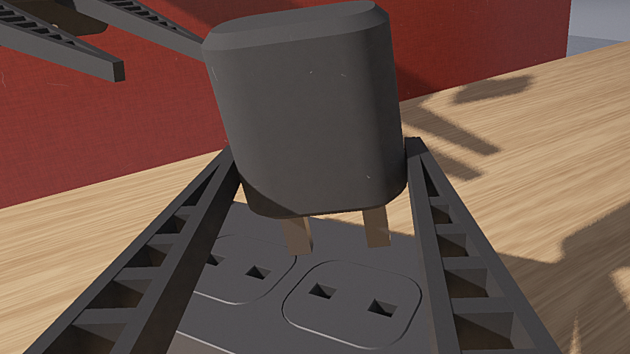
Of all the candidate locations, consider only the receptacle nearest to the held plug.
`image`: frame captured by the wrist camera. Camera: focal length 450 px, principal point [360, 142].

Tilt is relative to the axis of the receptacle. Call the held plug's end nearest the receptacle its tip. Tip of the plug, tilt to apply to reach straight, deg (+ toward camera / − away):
2.7°

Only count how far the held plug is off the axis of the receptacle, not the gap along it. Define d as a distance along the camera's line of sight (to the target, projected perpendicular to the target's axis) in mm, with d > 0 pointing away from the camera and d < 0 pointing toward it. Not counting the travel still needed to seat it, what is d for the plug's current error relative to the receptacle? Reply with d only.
-11.0

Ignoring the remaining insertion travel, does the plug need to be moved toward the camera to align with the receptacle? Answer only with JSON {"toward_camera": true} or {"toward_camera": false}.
{"toward_camera": false}

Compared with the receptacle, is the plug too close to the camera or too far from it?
Too close

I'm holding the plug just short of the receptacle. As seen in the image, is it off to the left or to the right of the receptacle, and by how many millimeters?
To the left, 1.7 mm

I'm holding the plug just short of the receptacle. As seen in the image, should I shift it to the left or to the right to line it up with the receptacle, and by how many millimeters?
To the right, 1.7 mm

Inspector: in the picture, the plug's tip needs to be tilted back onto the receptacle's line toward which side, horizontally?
Left

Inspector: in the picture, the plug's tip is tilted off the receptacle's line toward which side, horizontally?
Right

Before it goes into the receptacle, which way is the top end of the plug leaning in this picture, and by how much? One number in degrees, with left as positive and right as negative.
3.8°

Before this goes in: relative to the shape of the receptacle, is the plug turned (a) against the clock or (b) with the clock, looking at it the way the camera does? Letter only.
a

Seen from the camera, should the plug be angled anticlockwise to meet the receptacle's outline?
No

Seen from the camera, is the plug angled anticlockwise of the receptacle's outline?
Yes
